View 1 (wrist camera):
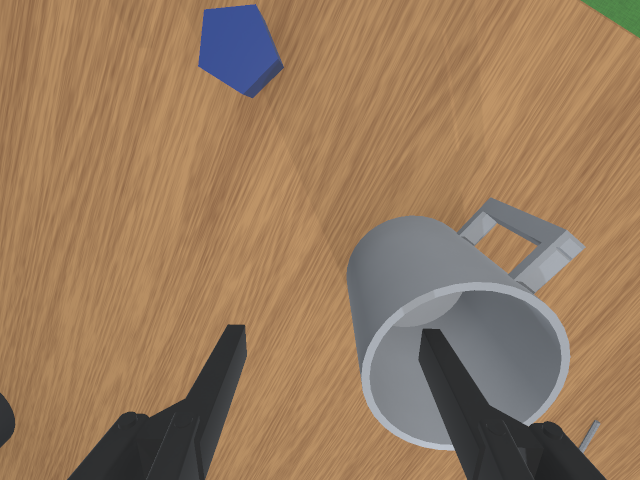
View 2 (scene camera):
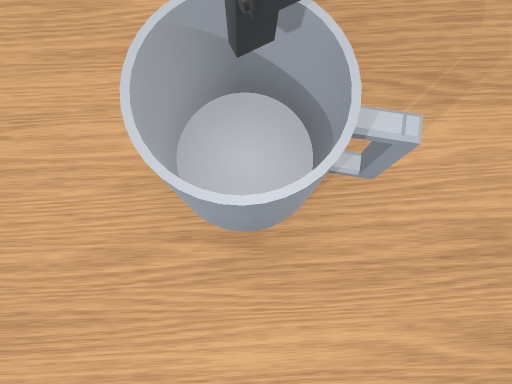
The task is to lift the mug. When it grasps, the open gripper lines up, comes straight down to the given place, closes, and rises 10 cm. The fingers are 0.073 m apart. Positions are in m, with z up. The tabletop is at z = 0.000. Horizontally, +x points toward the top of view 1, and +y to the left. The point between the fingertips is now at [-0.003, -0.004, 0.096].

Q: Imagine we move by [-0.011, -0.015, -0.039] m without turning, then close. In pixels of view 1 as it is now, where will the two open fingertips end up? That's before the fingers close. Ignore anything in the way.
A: [290, 314] and [426, 317]

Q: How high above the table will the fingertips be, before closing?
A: 0.057 m

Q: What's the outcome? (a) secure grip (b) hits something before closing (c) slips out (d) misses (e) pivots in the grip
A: a
